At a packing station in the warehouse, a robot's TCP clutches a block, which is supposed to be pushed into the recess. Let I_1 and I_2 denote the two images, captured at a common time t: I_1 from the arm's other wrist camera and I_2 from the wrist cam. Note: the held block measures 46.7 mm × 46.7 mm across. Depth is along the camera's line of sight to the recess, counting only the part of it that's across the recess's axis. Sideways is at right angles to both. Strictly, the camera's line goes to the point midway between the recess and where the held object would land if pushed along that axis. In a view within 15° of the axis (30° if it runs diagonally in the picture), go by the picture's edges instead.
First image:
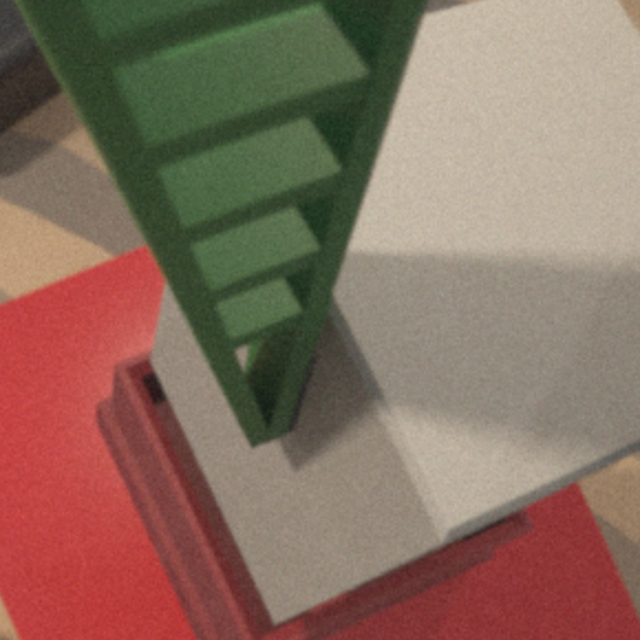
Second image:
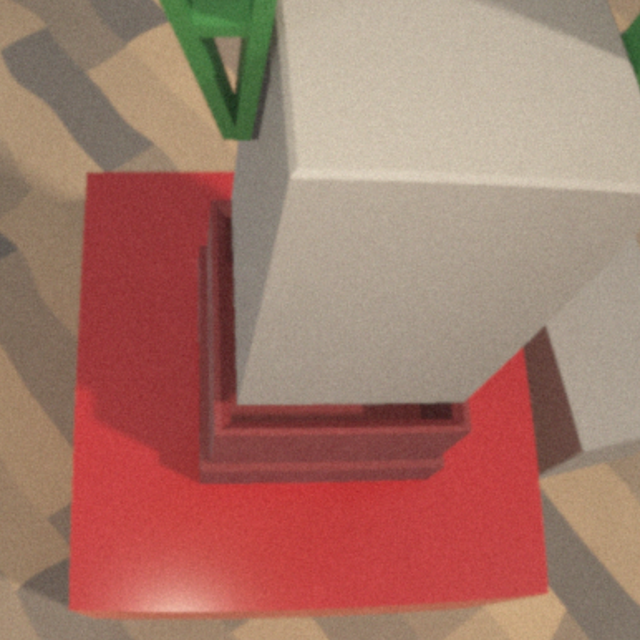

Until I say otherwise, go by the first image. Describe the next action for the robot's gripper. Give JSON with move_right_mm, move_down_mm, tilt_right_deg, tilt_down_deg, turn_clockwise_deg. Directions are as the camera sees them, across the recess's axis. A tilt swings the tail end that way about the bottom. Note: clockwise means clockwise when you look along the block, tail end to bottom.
{"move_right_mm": 0.0, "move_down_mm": 0.0, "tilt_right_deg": 0, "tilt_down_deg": 0, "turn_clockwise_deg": 0}
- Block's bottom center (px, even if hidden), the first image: (340, 435)
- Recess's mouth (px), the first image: (330, 446)
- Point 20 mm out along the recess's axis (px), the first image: (358, 414)
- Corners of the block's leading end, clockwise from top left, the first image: (156, 364), (396, 269), (514, 506), (276, 618)
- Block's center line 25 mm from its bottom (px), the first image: (379, 391)
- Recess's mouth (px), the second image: (338, 311)
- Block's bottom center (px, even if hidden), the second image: (345, 297)
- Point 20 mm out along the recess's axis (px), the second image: (356, 271)
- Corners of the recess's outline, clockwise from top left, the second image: (225, 212), (431, 216), (455, 416), (230, 419)
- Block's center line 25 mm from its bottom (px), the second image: (369, 242)
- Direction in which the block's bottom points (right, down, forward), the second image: [0.00, 0.36, 0.93]
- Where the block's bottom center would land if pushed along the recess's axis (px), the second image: (339, 311)
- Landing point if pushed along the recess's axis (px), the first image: (330, 445)
